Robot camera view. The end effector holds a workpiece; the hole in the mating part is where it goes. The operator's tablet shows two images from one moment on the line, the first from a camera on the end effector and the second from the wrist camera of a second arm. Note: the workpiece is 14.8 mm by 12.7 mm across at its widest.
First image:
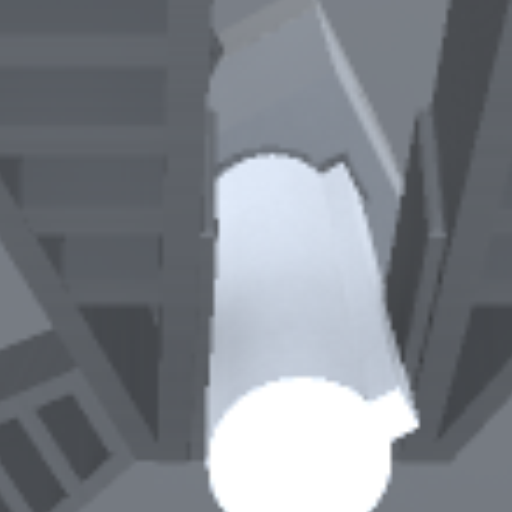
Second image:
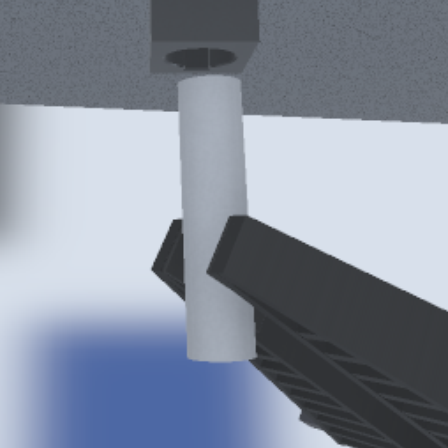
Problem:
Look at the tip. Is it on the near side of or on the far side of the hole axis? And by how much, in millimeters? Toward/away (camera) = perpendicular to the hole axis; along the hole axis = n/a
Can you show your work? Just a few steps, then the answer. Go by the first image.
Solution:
The first image: tip at (269, 222), hole at (267, 225)
The second image: tip at (208, 83), hole at (200, 58)
Let g be the gap along the axis, d the offset away from the first image's camera, and s the offset to the right in the first image
s ≈ 0.3 mm
In the first image it looks -0.2 mm out along the axis: 0.34 g + 0.94 d = -0.2
In the second image it looks 5.0 mm out along the axis: 0.96 g - 0.11 d + 0.24 s = 5.0
Solving: g = 4.9 mm, d = -2.0 mm
Final answer: Near side, 2.0 mm
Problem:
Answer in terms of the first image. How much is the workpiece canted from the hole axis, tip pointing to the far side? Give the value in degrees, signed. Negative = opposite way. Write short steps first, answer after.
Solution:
If it were straight, the workpiece would be seen about 20° from end-on
It's seen about 18° from end-on
Its rear end leans 20 - 18 = 2° to the near side, so its tip points to the far side
Final answer: 2
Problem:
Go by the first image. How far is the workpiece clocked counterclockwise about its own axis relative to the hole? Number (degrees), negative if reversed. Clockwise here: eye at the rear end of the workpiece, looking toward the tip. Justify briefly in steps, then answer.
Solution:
Across its tip, its midline runs from (200, 260) to (340, 183)
Matched to the hole, that would run from (199, 259) to (341, 184)
So it's rolled about 1° counterclockwise
Final answer: 1
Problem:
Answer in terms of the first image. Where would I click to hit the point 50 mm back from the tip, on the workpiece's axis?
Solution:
(298, 450)
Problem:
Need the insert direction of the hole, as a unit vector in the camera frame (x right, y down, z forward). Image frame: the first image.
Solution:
[0.03, -0.53, 0.85]
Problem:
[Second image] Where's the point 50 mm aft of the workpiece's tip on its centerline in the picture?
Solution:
(221, 345)
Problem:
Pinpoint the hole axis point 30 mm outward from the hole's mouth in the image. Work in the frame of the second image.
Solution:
(203, 209)
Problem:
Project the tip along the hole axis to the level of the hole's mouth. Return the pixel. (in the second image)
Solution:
(208, 59)
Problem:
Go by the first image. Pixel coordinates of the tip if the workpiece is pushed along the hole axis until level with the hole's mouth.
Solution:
(267, 205)
